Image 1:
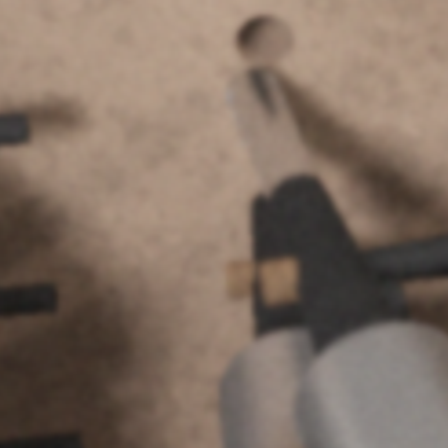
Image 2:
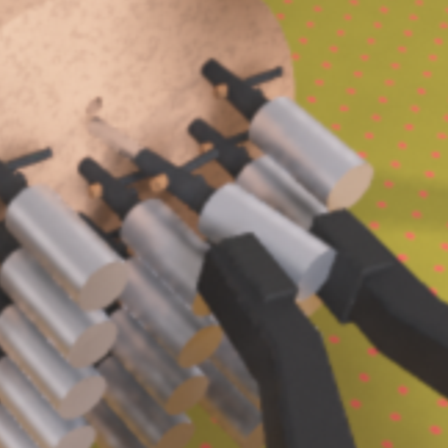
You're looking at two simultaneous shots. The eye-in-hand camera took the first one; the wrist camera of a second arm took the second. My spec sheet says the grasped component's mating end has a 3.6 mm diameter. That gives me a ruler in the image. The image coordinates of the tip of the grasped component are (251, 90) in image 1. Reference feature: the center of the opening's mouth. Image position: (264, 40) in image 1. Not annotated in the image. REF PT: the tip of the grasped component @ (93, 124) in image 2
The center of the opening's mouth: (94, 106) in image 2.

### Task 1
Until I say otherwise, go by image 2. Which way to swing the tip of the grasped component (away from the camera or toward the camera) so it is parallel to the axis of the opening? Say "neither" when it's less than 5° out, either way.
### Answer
away

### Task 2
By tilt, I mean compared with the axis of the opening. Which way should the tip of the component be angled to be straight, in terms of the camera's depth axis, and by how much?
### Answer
Away from the camera, 6.4°

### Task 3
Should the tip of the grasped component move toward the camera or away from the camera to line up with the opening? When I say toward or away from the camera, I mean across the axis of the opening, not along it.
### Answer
toward

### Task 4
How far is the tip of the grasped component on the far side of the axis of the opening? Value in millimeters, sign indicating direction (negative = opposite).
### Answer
1.0

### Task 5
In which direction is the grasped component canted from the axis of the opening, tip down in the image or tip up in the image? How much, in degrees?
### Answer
down, 7.7°
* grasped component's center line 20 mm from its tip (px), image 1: (328, 270)
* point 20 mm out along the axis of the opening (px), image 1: (286, 225)
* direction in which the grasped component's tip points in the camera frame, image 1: [-0.29, -0.66, 0.69]
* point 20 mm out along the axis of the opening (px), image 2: (156, 164)
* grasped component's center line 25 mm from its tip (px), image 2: (189, 189)
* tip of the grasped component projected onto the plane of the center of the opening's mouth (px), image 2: (87, 118)
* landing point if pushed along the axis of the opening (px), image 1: (249, 72)
